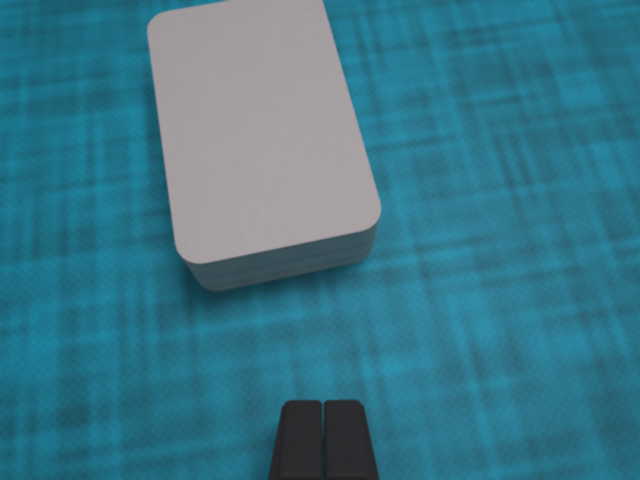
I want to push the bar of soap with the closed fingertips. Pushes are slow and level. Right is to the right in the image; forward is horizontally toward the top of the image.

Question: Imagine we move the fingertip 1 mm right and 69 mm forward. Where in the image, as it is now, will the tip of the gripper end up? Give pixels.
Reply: (325, 156)

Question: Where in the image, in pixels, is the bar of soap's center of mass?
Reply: (260, 135)

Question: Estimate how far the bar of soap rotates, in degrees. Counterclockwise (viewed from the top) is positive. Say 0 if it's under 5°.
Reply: 14

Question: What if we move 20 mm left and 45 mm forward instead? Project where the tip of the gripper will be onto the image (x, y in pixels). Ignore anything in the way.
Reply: (245, 242)

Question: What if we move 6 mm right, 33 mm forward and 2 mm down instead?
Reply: (347, 287)

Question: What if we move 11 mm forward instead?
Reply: (322, 378)
